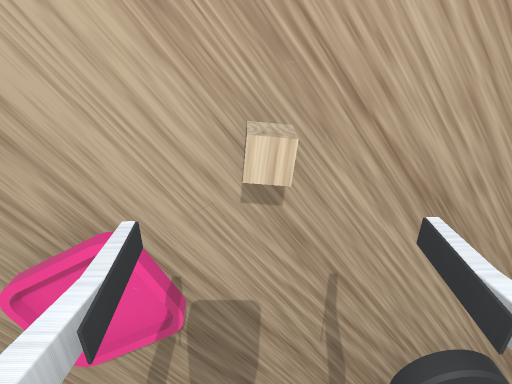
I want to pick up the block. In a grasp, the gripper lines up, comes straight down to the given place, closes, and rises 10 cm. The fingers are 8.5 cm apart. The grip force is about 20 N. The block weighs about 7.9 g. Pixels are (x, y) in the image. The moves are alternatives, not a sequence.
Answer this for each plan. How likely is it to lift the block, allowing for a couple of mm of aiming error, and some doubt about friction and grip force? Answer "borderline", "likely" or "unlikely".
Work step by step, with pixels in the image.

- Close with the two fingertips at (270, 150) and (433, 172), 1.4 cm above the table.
Way in: a finger hits the block at (268, 165).
Answer: unlikely

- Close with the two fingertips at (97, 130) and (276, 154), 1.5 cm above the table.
Way in: a finger hits the block at (280, 151).
Answer: unlikely

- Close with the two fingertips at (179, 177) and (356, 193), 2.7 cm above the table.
Way in: clear.
Between the pads: nothing. They close 0.4 cm short of it.
Answer: unlikely

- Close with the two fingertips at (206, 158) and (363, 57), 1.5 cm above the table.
Way in: clear.
The fingers overlap it by 0.8 cm from their tips.
They only catch its edge, so the first finger pushes it aside.
Answer: unlikely

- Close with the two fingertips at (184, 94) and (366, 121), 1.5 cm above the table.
Way in: clear.
Between the pads: nothing. They close 0.6 cm to the side of it.
Answer: unlikely
